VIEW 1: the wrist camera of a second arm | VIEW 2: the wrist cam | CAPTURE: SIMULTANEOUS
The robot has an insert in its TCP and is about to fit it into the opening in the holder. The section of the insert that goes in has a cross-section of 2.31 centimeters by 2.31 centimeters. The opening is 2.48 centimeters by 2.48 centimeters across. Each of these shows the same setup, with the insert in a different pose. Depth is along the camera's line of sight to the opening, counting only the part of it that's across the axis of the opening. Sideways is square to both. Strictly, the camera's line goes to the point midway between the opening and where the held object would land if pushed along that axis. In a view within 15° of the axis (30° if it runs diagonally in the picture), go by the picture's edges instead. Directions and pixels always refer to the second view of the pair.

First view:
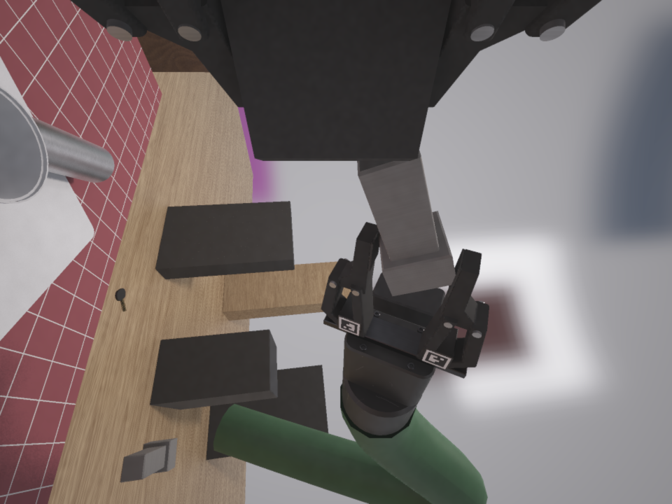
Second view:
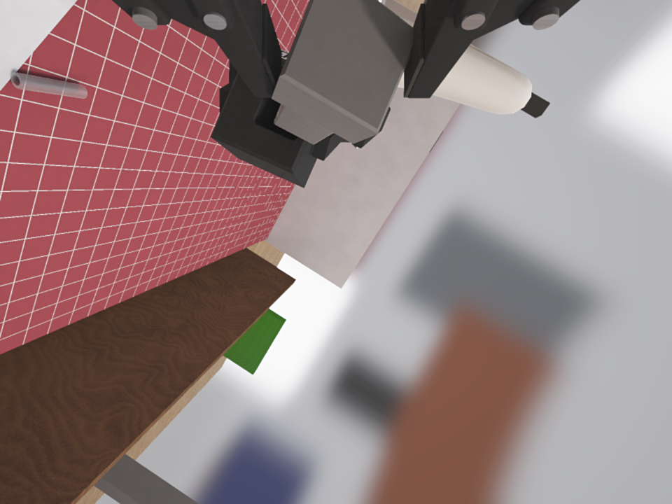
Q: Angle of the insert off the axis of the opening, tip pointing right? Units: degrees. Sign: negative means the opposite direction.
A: -14

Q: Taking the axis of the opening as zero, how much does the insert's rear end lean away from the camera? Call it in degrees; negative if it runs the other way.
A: -16

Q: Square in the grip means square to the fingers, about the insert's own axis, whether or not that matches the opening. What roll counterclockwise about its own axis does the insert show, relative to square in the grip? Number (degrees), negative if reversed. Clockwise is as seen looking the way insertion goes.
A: -24
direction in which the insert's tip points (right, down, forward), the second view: [-0.30, -0.19, 0.93]

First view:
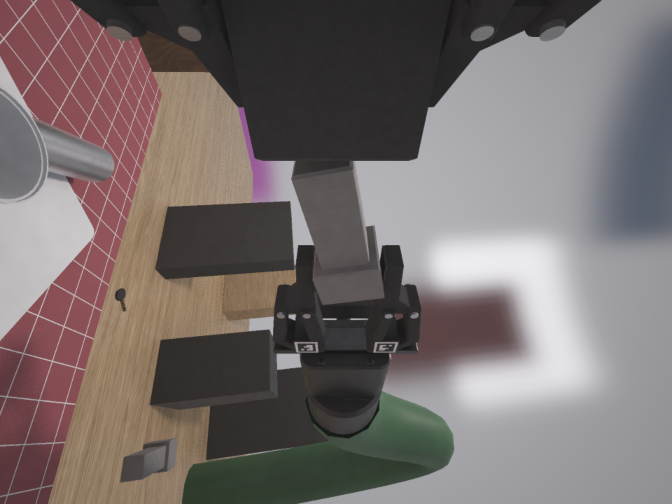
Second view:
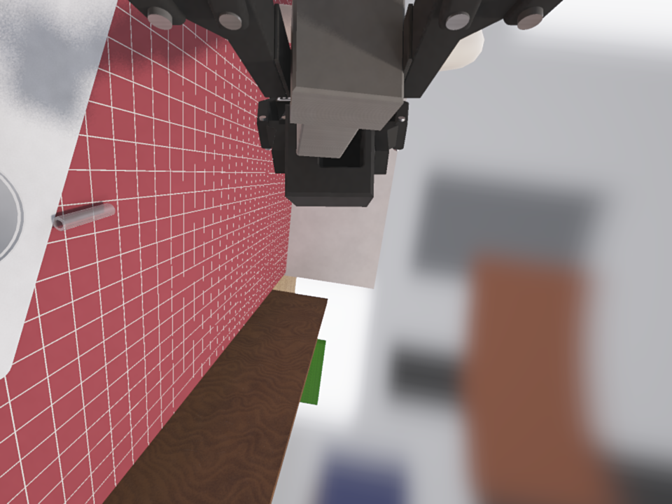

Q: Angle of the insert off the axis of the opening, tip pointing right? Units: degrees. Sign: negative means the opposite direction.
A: -11

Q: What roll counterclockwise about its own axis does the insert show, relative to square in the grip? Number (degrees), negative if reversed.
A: 0
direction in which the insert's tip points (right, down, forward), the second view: [-0.18, -0.01, 0.98]

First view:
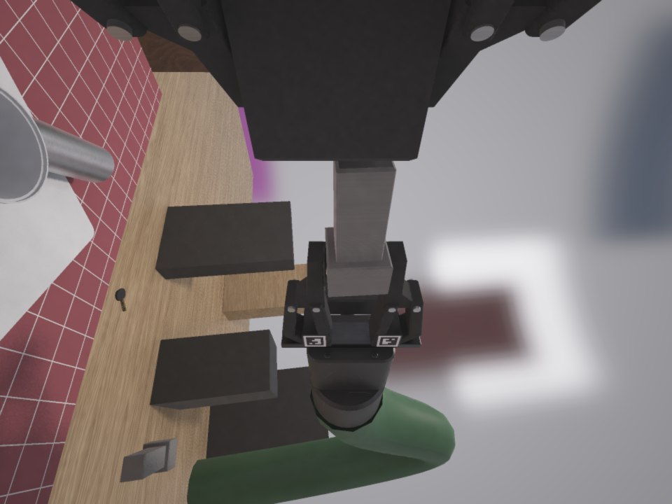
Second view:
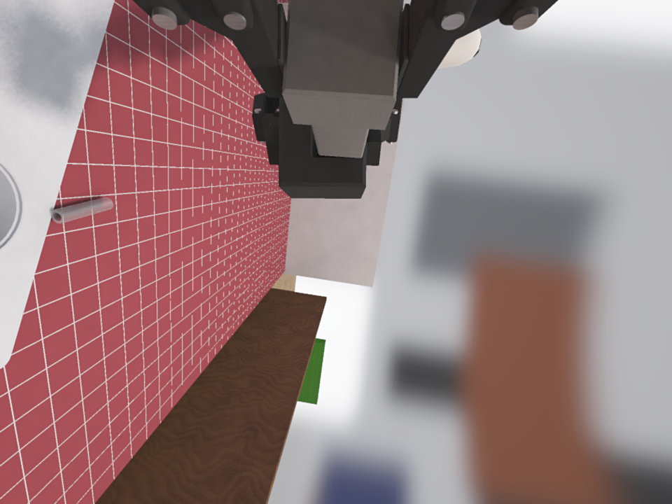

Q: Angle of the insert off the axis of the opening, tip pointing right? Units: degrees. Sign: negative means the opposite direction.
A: 0

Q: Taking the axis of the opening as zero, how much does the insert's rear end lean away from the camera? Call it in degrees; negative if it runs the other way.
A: 0

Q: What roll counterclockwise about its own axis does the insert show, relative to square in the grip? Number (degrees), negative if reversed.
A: -4
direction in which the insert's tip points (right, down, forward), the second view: [0.01, -0.02, 1.00]
